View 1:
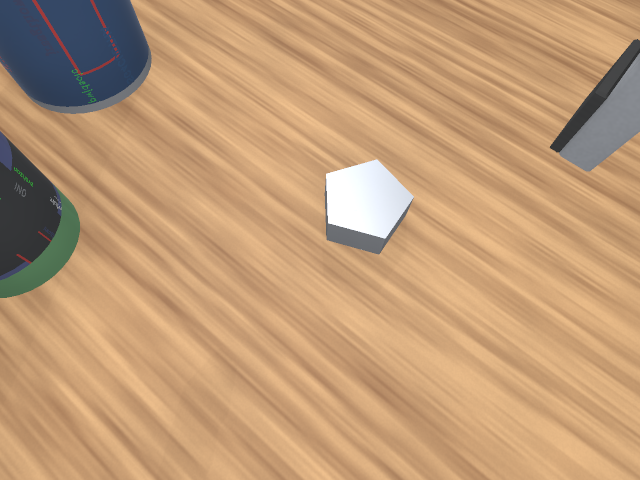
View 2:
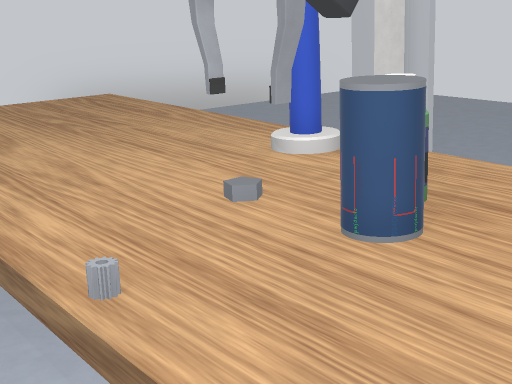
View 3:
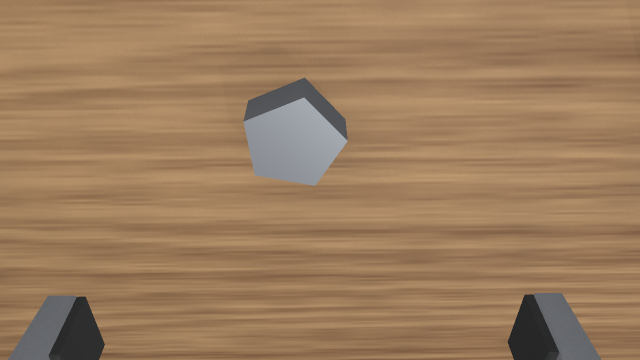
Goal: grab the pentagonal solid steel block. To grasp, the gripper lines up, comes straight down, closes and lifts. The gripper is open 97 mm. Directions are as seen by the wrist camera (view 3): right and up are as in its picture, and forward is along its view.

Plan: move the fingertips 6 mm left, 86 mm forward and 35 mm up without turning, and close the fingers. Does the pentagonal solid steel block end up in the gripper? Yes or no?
Yes

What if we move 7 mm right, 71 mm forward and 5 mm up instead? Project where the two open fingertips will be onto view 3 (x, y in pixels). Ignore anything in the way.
[199, 254] and [461, 252]

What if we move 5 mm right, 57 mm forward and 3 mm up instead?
[183, 265] and [466, 264]

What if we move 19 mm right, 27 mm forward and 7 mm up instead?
[204, 271] and [544, 269]

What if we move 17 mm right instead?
[170, 320] and [587, 318]
